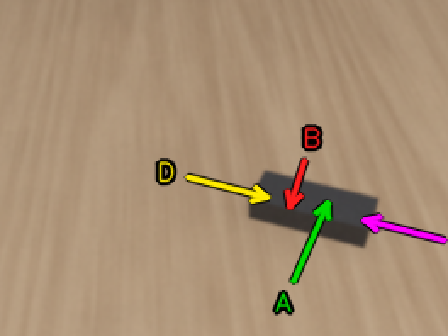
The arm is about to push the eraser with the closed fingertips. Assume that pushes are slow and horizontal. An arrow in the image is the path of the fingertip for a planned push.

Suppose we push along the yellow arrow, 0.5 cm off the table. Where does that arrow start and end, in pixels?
From (188, 177) to (266, 197)

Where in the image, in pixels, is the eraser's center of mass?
(313, 208)

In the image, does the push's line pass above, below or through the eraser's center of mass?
Through it

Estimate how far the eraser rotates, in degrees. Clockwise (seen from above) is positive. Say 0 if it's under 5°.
0
